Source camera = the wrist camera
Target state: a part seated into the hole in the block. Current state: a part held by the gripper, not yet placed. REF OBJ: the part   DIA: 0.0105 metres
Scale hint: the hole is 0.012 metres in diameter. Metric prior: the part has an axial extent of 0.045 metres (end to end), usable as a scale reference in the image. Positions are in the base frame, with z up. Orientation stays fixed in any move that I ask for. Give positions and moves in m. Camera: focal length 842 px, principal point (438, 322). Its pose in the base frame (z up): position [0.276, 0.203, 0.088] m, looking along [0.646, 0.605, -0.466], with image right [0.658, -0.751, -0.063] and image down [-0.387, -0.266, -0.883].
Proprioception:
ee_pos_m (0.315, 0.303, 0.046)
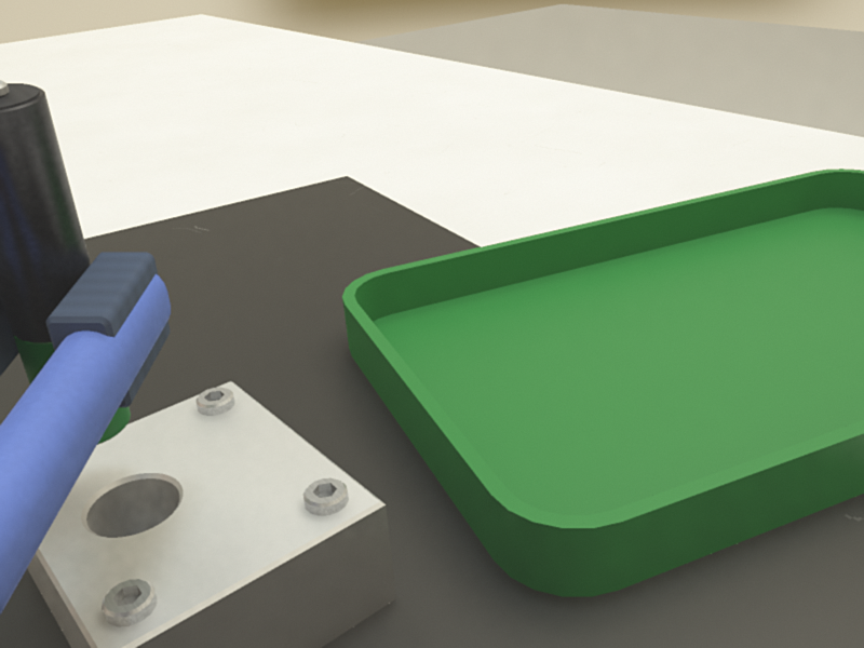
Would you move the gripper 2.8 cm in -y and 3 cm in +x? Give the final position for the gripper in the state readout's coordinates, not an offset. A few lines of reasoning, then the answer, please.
Now at (0.315, 0.303, 0.046)
Move by (0.030, -0.028, 0.000)
x: 0.315 + 0.030 = 0.345
y: 0.303 - 0.028 = 0.275
z: 0.046 + 0.000 = 0.046
Answer: (0.345, 0.275, 0.046)
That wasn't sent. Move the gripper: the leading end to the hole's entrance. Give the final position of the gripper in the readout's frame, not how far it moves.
(0.315, 0.297, 0.036)
